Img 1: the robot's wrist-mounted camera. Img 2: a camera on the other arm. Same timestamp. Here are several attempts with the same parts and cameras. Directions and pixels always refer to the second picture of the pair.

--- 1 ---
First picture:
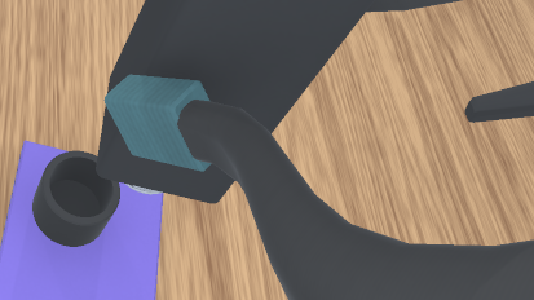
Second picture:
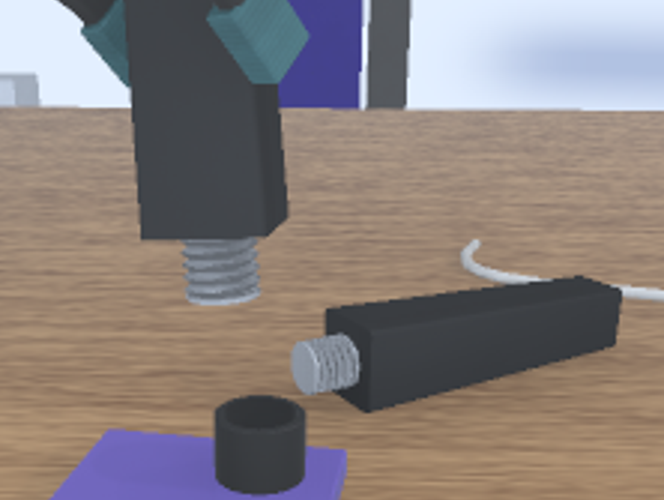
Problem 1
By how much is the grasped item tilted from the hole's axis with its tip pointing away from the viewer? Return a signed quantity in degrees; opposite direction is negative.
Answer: -4
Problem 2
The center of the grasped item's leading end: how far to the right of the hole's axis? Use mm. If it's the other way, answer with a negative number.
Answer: -7
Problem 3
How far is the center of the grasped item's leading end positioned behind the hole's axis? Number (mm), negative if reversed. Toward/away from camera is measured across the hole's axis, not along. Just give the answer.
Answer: -7

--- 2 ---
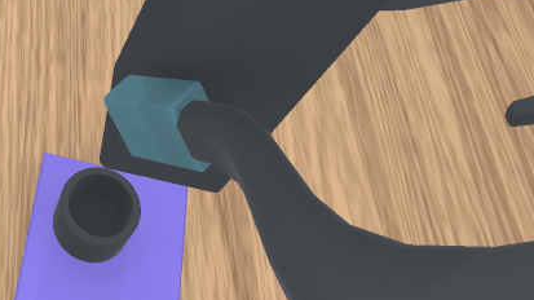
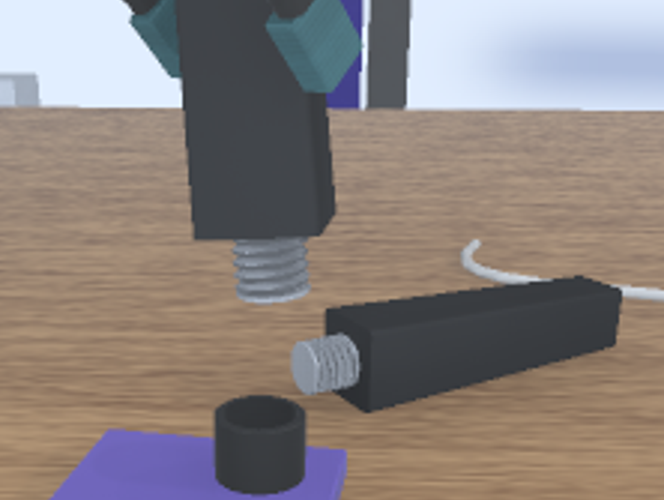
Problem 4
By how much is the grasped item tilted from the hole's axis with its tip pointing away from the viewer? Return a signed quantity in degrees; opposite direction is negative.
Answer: -2
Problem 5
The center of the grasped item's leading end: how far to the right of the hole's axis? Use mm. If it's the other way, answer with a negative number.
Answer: 3
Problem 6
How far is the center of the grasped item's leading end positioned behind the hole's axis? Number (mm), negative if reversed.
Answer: -6

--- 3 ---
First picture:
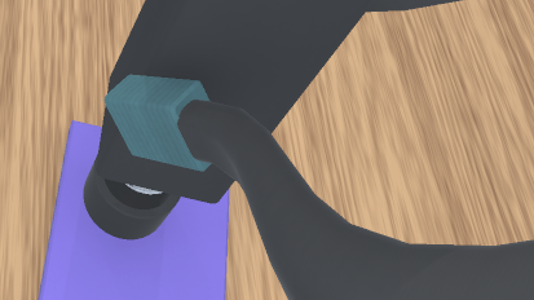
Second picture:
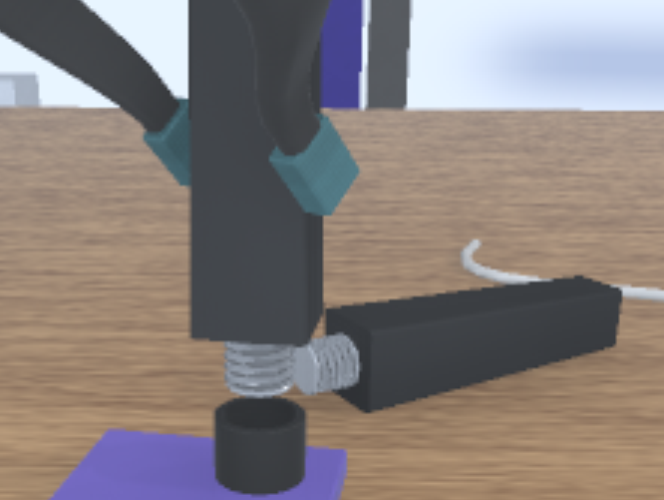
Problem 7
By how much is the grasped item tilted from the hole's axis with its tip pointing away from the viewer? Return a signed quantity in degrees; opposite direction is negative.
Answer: 0
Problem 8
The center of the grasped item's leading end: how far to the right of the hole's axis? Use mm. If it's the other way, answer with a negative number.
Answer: 0
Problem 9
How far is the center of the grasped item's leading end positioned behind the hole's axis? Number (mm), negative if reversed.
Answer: 0

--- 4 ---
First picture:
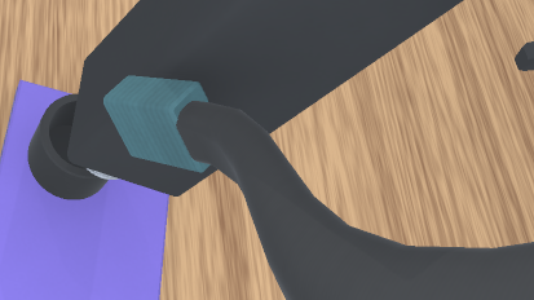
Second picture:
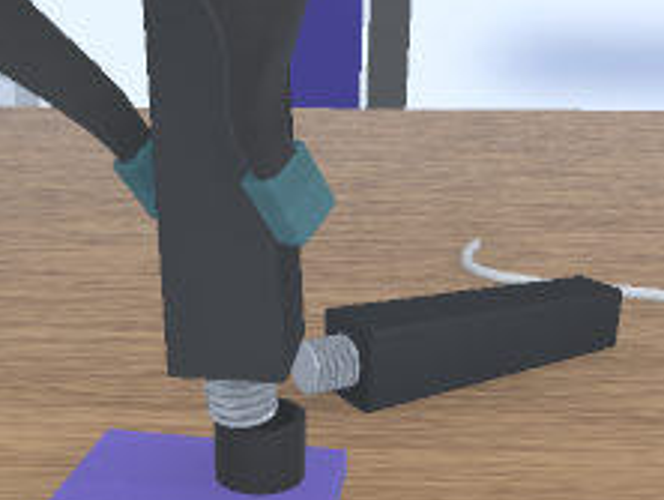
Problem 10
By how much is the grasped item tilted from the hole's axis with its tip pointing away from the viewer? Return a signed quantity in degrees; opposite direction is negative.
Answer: 6
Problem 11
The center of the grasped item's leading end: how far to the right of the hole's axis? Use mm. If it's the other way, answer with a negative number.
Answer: -4
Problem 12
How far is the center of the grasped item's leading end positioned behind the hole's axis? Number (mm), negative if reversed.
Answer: -4

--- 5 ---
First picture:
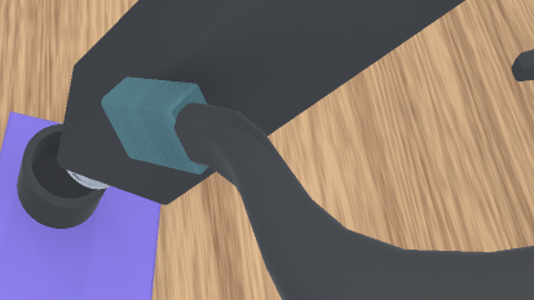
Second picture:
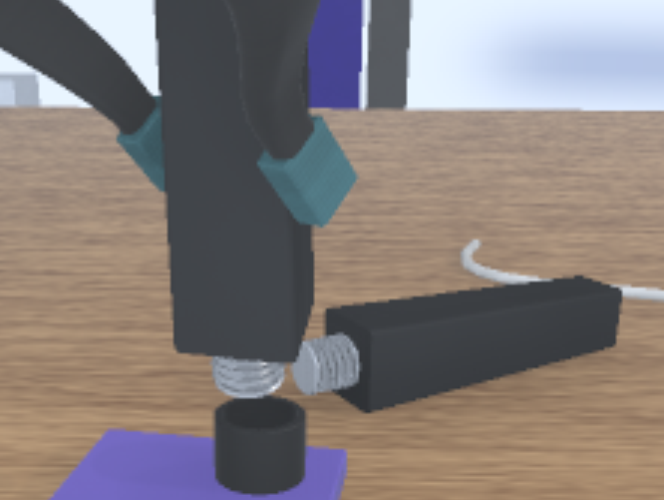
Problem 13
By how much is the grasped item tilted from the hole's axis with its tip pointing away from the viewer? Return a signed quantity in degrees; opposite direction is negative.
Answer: 15
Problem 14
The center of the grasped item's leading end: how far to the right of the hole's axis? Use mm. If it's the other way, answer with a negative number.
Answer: -2
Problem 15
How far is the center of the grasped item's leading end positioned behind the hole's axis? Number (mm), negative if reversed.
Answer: -4
